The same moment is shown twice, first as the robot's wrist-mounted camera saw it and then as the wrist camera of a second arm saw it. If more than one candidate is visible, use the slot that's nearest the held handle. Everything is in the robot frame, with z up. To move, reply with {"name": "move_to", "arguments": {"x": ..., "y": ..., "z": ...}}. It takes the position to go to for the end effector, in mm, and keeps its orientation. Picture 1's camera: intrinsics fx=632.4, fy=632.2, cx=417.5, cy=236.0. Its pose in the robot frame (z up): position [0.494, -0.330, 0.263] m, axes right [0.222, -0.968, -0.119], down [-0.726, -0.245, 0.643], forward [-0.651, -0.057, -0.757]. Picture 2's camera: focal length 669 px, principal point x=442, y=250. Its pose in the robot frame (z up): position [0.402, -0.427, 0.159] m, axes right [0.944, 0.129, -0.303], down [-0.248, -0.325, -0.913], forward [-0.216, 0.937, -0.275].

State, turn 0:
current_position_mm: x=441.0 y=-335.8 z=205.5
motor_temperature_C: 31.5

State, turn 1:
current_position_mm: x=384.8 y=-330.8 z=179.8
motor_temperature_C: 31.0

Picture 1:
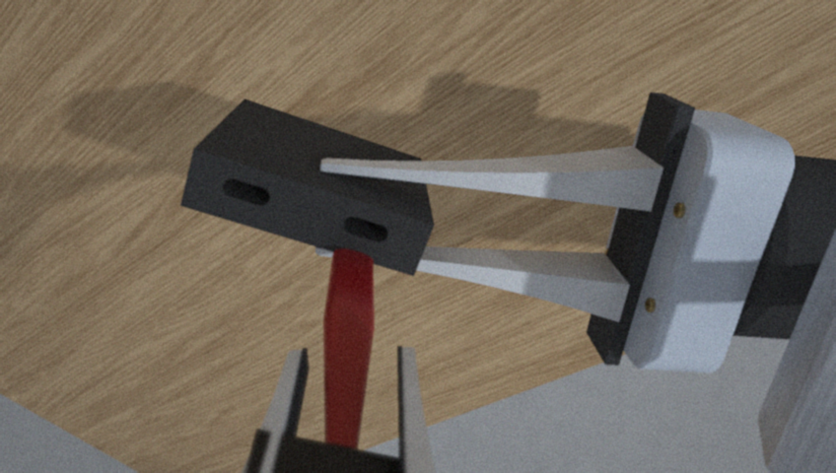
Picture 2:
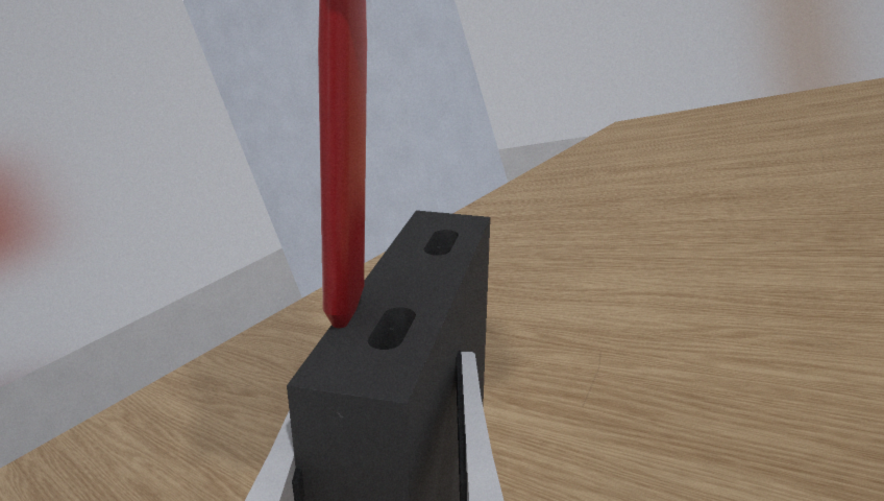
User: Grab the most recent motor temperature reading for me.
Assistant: 31.0 C
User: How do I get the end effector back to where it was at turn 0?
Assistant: {"name": "move_to", "arguments": {"x": 441.0, "y": -335.8, "z": 205.5}}
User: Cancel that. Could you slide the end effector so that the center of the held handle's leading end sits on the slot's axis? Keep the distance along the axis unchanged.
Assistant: {"name": "move_to", "arguments": {"x": 393.2, "y": -332.7, "z": 176.7}}
